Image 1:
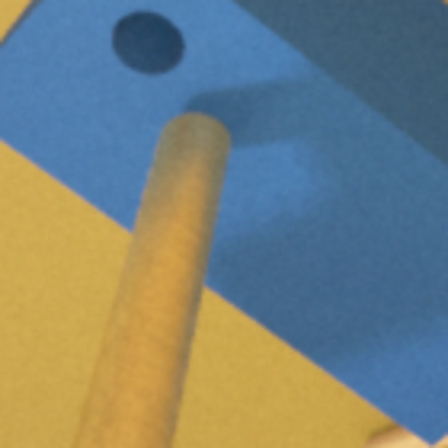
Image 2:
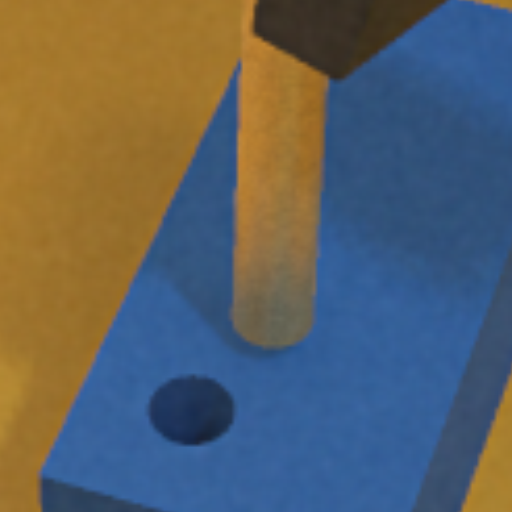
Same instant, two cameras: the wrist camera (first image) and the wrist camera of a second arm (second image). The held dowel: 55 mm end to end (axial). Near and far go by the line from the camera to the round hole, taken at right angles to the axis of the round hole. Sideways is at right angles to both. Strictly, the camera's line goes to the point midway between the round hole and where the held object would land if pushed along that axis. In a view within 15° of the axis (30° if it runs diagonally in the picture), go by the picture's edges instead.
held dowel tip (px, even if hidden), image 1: (197, 134)
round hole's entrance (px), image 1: (148, 43)
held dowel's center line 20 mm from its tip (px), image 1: (156, 306)
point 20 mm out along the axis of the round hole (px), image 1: (72, 187)
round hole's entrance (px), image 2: (191, 410)
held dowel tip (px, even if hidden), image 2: (272, 326)
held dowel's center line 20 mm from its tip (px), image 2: (280, 156)
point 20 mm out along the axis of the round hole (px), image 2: (191, 260)
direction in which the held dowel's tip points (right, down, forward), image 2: [-0.04, 0.75, 0.66]
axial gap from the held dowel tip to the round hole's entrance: 1.6 mm
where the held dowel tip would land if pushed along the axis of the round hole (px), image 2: (272, 338)
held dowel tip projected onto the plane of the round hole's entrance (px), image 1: (201, 123)
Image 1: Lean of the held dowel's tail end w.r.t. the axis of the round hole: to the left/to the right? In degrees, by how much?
right, 6.1 degrees
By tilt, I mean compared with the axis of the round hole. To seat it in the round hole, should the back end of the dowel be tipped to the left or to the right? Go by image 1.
left
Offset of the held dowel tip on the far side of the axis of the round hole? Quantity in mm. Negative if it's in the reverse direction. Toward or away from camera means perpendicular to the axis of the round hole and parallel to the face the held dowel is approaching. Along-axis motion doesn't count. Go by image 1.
6.5
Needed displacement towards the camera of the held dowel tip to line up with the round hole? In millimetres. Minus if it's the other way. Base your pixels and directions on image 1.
6.5
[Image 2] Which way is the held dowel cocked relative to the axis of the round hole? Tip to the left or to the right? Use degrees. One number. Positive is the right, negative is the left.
-1.0
